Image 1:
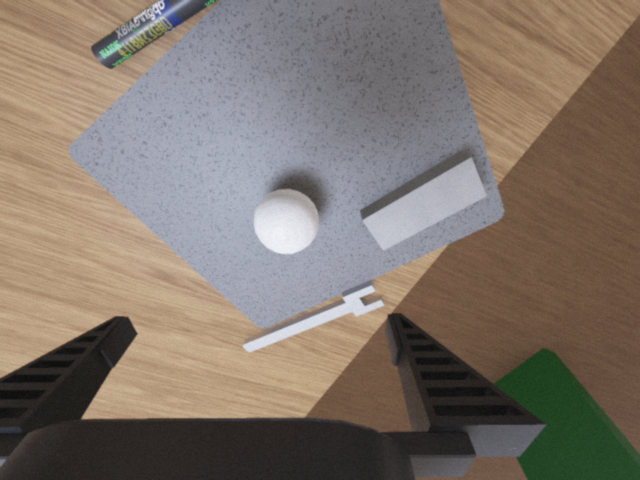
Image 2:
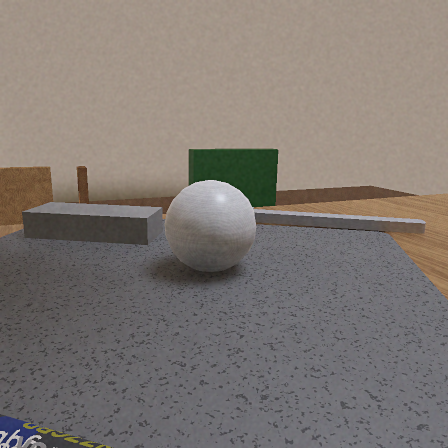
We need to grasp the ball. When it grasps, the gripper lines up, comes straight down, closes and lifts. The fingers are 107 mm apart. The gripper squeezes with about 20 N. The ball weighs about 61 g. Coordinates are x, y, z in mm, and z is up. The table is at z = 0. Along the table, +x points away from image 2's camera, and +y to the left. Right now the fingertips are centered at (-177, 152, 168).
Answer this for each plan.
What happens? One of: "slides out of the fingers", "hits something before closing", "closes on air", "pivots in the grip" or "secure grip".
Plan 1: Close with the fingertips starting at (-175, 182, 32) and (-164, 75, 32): secure grip
